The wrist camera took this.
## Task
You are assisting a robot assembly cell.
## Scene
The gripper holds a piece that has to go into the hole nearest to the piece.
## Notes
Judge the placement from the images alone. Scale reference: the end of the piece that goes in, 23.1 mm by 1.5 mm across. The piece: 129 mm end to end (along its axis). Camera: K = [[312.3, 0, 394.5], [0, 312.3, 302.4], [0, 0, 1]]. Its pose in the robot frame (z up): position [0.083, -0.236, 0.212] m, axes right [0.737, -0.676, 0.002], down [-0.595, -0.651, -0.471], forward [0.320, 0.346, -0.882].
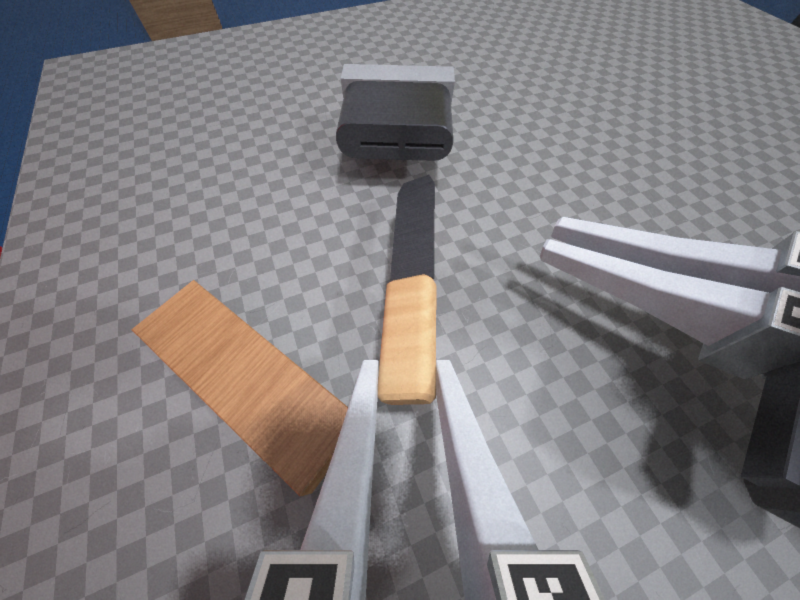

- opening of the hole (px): (424, 146)
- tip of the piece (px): (416, 179)
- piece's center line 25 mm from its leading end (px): (414, 210)
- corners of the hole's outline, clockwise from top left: (405, 143), (443, 145), (443, 148), (405, 147)
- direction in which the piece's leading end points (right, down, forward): [0.07, -0.88, 0.47]
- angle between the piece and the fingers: 36 degrees
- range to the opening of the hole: 22.3 cm
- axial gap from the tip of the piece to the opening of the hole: 28.9 mm
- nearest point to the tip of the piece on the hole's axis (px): (424, 177)
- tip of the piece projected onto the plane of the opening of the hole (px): (416, 148)

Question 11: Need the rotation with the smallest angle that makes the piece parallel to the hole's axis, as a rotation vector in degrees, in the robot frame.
[0, 0, 1]

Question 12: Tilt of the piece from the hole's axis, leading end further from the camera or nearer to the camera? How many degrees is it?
0 degrees

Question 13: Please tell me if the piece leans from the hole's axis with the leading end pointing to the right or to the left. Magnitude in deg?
1 degree right

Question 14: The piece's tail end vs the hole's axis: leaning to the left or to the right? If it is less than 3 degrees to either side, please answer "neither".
neither

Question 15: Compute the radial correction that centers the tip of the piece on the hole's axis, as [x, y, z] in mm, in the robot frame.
[3.3, -3.4, 1.6]

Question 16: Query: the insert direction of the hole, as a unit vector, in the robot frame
[0.71, 0.71, 0.00]

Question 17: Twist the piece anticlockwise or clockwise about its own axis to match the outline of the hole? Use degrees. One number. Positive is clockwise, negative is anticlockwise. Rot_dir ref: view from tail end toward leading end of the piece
26

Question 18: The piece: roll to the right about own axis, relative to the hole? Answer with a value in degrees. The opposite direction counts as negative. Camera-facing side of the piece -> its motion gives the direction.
-26

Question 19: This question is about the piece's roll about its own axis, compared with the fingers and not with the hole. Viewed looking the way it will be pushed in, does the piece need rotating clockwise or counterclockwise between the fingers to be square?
clockwise

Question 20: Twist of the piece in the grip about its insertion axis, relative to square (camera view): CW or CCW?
CCW

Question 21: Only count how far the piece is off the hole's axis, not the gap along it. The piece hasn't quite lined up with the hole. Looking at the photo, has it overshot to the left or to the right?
It has overshot to the left.

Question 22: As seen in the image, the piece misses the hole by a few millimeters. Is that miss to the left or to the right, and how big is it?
To the left, 4.8 mm

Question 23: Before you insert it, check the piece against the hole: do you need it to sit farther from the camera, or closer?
Closer
